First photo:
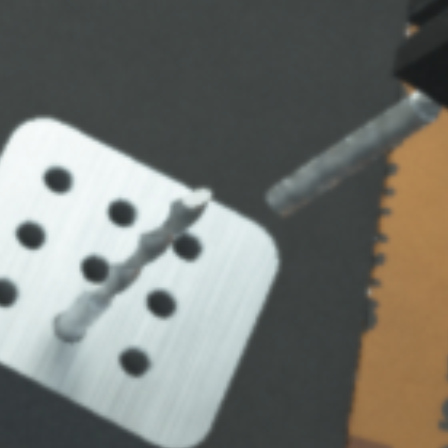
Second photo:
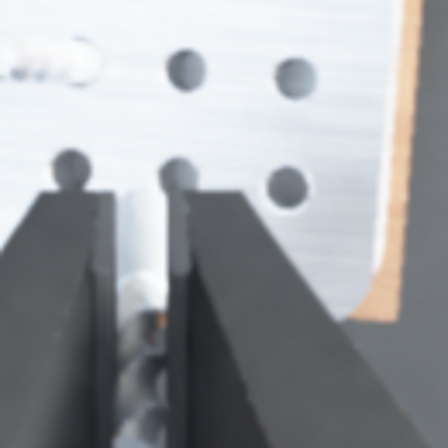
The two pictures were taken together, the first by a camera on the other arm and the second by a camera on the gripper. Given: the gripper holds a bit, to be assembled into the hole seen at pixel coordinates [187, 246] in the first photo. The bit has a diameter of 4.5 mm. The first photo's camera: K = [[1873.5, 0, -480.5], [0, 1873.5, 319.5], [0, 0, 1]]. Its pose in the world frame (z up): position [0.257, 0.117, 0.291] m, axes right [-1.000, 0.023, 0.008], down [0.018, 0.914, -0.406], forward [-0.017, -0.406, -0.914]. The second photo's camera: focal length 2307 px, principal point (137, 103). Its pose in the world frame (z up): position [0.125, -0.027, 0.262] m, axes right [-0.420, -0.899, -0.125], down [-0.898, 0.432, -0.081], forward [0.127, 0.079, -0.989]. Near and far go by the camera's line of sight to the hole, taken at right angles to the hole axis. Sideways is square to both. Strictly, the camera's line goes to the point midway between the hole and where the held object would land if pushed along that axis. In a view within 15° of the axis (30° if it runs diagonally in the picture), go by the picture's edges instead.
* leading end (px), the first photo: (278, 202)
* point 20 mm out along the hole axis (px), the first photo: (241, 194)
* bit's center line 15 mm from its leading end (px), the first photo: (350, 155)
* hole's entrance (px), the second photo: (286, 188)
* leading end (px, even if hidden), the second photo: (141, 208)
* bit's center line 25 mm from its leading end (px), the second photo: (141, 285)
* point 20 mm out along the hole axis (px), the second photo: (272, 196)
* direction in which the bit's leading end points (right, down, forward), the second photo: [0.00, -0.20, 0.98]
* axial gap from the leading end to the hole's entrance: 38.0 mm
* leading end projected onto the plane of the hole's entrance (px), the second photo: (187, 190)
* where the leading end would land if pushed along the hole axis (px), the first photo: (170, 301)
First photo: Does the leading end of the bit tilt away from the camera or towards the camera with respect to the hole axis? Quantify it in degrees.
11 deg towards
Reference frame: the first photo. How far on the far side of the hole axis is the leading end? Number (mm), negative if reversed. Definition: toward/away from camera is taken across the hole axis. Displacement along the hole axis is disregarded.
-9.8
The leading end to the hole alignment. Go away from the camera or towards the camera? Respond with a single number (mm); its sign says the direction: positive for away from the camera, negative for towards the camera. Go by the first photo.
9.8
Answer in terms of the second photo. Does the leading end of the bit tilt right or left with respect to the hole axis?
left
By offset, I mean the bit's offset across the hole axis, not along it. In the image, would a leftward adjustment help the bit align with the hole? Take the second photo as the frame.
No
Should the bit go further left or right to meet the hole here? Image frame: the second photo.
right
